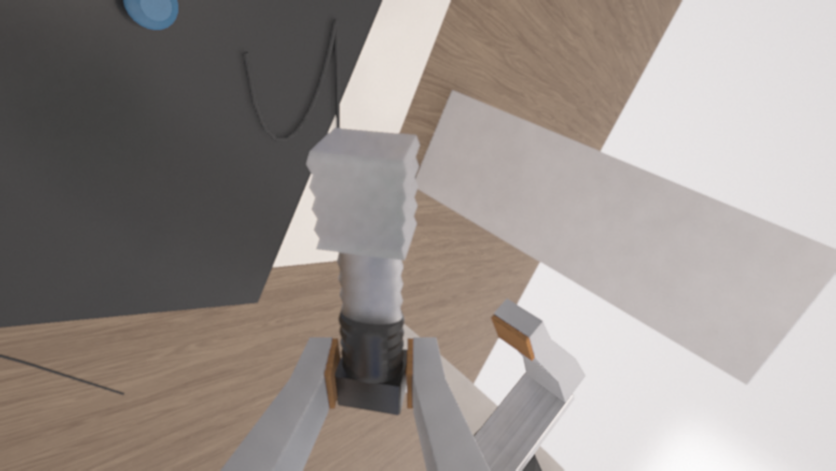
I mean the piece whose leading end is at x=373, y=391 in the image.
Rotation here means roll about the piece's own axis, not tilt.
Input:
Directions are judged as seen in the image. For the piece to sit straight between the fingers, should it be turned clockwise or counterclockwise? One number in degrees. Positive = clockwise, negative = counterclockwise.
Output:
-9

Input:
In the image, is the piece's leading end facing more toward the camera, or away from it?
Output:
Away
